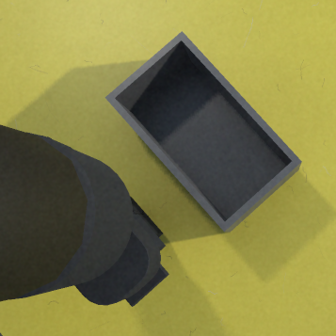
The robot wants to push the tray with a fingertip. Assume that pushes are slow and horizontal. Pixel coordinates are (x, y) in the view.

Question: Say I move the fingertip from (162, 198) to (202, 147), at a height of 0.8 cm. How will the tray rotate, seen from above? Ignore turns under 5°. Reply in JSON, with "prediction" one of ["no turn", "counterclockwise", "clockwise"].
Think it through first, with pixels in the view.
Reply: In the view, it goes mostly up.
The center of mass is at (207, 137).
The push's line passes through the center of mass.
Pushing up, through the center of mass, slides it with almost no turn.
Answer: {"prediction": "no turn"}
